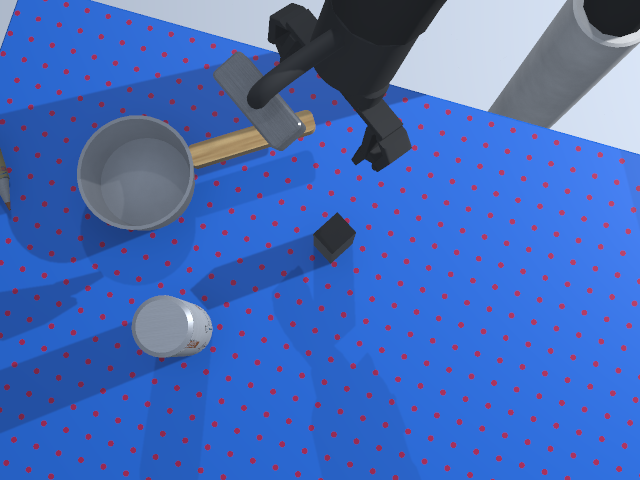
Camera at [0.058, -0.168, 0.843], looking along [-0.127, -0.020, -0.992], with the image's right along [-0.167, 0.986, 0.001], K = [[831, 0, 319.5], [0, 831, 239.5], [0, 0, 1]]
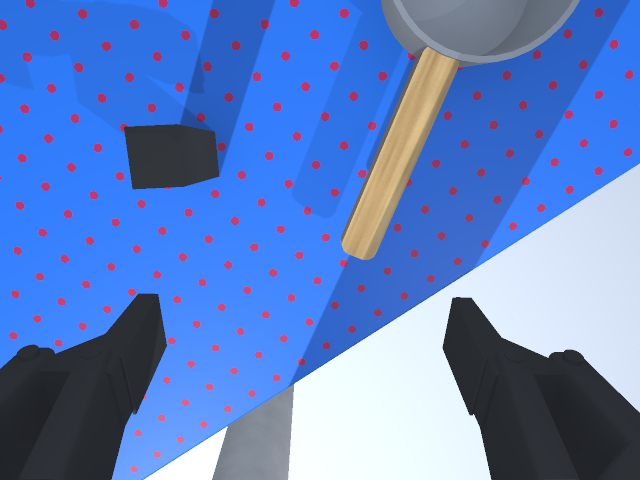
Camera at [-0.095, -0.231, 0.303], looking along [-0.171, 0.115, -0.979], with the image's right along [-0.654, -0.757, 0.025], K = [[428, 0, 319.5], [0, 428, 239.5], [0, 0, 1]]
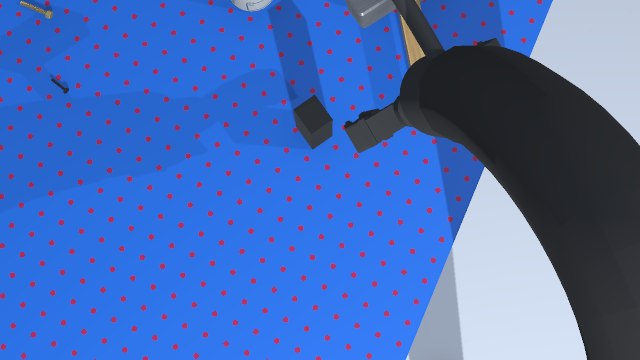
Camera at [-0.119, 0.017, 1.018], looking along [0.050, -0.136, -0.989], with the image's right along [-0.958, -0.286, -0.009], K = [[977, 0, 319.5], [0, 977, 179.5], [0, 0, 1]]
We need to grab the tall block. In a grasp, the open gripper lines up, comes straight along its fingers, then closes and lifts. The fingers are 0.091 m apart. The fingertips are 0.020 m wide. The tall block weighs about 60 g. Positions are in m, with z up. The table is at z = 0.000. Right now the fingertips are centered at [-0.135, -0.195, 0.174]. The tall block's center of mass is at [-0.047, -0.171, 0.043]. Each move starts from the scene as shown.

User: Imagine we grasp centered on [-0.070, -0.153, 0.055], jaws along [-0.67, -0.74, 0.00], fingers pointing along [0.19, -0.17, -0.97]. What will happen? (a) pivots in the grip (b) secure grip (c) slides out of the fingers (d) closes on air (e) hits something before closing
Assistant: d

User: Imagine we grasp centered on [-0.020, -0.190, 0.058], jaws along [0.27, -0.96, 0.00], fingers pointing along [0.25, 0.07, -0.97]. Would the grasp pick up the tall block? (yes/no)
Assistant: no

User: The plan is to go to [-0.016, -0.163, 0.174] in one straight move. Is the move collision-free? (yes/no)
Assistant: yes

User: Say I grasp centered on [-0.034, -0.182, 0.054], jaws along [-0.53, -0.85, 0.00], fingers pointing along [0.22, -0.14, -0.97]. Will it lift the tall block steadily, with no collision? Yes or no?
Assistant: Yes

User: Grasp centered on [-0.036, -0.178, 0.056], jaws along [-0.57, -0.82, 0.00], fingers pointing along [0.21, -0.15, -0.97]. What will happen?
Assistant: It's held firmly, and lifts cleanly.

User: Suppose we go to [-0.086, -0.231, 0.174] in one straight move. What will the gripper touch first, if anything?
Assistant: Nothing

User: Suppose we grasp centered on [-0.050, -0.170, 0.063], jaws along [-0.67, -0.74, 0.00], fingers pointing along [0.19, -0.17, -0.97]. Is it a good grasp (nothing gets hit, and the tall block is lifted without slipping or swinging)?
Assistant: Yes.

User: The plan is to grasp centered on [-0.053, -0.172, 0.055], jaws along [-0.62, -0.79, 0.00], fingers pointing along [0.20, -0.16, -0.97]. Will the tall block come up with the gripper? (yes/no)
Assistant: yes

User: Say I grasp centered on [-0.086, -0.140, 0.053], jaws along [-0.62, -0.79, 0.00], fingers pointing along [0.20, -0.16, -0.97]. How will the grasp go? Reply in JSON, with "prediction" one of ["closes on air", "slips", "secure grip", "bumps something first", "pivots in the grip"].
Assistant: {"prediction": "closes on air"}

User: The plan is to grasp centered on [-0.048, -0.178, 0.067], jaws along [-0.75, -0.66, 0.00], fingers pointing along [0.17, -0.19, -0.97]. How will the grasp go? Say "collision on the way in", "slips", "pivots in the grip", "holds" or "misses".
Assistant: holds

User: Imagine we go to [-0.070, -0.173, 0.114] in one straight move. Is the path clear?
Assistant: Yes

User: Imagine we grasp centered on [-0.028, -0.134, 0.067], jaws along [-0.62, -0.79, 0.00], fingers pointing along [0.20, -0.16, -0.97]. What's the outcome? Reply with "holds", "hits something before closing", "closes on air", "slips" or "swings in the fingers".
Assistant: hits something before closing

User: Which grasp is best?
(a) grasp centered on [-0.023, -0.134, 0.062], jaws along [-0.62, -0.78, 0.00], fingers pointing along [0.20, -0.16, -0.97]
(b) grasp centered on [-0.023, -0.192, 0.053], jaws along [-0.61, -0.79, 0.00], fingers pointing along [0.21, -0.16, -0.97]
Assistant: (b)
